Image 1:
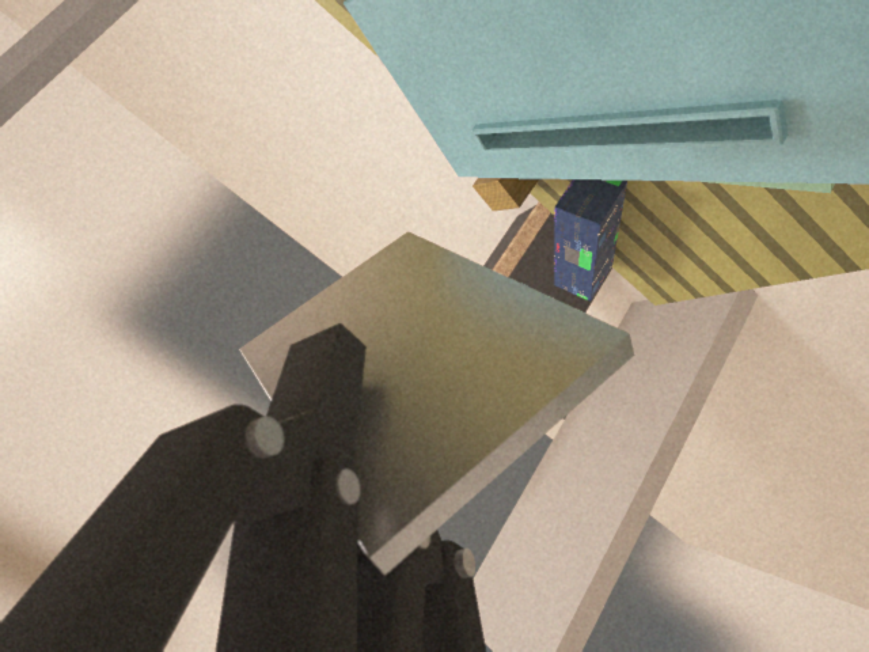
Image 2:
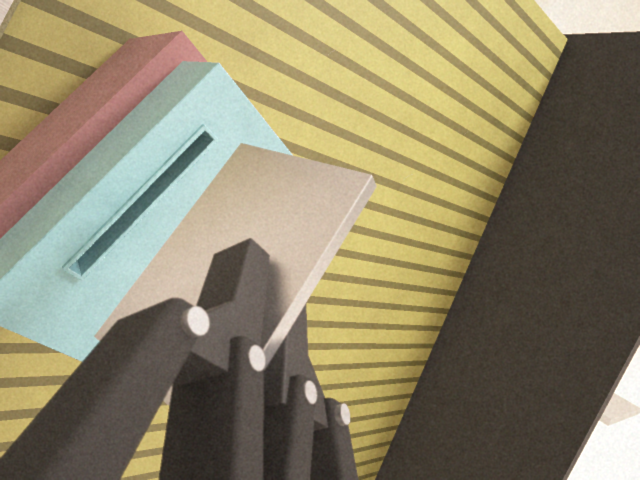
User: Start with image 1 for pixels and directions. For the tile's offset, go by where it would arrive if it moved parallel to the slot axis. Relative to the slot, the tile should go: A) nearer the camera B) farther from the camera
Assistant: A
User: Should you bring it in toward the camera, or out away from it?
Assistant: In toward the camera
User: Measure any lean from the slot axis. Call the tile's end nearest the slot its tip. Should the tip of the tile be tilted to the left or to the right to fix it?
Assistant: The tip should be tilted to the left.
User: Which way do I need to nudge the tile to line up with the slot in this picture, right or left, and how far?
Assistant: Right, 0.9 mm
